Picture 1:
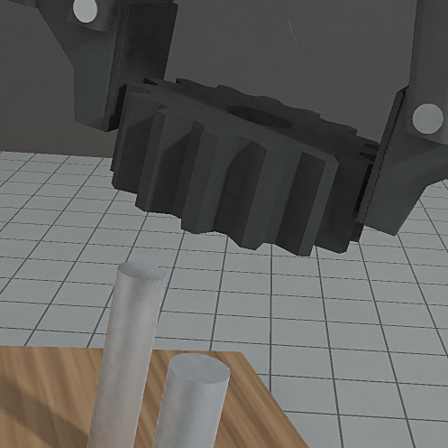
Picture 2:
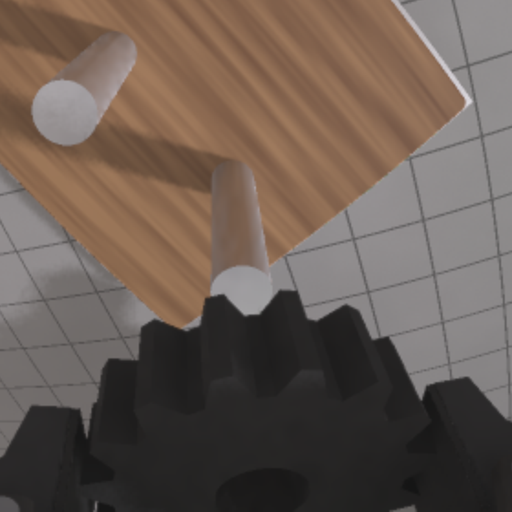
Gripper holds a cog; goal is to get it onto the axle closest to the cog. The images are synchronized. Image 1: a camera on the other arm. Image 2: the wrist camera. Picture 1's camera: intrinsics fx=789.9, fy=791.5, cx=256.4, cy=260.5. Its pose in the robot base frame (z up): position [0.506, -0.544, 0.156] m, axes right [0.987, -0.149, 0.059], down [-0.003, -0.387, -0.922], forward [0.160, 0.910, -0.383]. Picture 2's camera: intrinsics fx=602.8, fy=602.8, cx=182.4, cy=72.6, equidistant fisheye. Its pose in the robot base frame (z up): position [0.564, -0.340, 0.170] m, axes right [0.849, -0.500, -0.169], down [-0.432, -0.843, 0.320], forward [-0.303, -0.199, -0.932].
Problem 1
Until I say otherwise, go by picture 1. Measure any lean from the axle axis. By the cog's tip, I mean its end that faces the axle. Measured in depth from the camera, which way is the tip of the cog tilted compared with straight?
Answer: Away from the camera
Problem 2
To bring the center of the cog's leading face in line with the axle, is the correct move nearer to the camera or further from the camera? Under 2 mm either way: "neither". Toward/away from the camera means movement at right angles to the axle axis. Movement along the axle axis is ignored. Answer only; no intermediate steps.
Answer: neither
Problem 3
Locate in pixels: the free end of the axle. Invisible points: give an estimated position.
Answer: [199, 367]
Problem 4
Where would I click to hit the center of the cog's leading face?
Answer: [236, 200]
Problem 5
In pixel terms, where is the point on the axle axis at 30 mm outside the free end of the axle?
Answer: [230, 227]
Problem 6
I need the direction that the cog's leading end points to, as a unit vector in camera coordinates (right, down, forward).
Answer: [-0.26, 0.90, 0.35]
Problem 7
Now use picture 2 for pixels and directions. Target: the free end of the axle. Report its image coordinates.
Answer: [241, 292]
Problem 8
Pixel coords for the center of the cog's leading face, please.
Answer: [250, 413]
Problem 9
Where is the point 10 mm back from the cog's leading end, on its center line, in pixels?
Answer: [257, 462]
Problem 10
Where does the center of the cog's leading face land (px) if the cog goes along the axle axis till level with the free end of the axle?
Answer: [242, 291]
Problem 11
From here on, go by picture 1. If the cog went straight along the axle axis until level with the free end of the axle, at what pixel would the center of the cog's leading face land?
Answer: [200, 367]
